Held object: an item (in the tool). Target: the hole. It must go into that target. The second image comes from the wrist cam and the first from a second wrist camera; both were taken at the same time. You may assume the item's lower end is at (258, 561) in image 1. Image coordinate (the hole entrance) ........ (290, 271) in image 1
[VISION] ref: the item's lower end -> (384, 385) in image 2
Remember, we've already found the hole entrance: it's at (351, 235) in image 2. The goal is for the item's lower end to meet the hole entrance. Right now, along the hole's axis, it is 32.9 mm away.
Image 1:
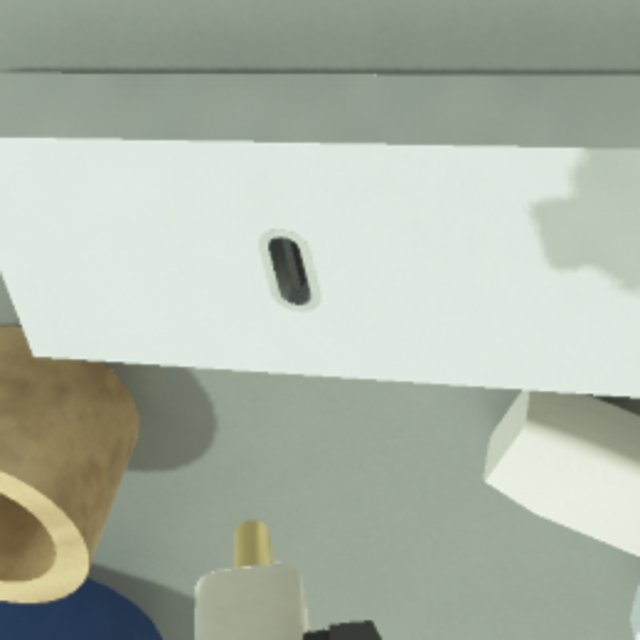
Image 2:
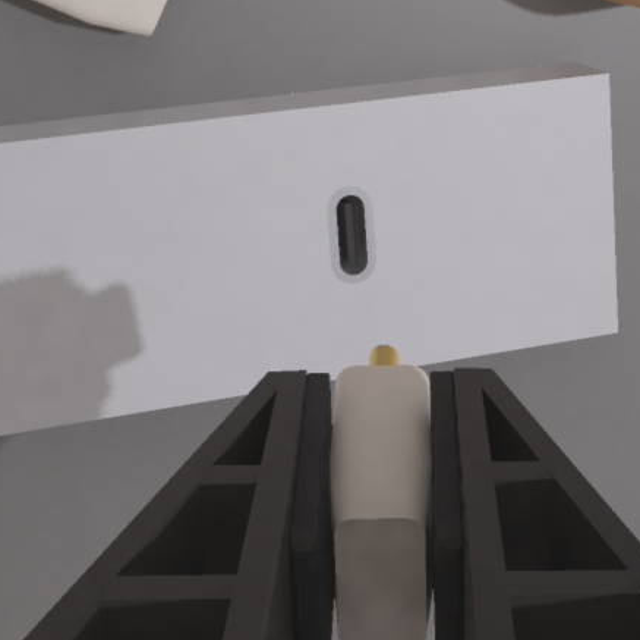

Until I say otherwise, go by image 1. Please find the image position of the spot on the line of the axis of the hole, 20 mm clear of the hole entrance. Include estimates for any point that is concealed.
(236, 446)
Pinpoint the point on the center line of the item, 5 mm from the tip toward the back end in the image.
(259, 613)
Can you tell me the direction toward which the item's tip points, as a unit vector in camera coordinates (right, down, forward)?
[0.00, -0.37, 0.93]
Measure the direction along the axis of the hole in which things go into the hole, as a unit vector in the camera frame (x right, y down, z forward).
[0.26, -0.56, 0.79]
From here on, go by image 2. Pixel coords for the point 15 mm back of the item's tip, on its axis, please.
(382, 495)
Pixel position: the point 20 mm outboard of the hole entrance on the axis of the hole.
(405, 288)
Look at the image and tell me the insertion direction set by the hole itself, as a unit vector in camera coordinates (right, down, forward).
[-0.28, -0.16, 0.95]
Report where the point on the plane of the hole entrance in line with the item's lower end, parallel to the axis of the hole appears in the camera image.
(300, 277)
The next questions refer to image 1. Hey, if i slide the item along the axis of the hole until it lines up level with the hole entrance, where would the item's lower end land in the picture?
(345, 243)
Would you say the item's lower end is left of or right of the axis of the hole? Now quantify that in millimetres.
4.2 mm right
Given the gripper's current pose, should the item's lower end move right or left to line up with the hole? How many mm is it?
4.2 mm left
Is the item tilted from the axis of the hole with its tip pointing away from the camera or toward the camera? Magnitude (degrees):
17 deg away
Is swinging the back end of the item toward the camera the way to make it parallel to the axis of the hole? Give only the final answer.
no
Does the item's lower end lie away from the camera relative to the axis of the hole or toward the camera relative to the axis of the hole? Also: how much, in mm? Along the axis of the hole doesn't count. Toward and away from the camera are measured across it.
5.8 mm toward
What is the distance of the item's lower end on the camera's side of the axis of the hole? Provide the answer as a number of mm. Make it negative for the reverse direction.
5.8
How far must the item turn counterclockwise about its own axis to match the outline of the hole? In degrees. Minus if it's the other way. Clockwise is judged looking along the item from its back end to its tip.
1
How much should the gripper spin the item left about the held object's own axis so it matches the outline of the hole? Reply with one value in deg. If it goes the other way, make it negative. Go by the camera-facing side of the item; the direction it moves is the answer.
1
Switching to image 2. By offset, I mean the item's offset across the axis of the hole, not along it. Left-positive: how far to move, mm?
-5.7 mm
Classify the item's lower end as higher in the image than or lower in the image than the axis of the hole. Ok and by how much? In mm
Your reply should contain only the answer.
4.2 mm lower
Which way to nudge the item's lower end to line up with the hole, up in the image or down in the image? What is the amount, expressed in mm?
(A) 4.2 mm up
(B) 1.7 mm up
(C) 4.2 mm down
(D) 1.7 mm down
A
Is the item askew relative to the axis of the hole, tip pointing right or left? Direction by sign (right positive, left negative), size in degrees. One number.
16
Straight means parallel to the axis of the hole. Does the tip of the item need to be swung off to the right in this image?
No.
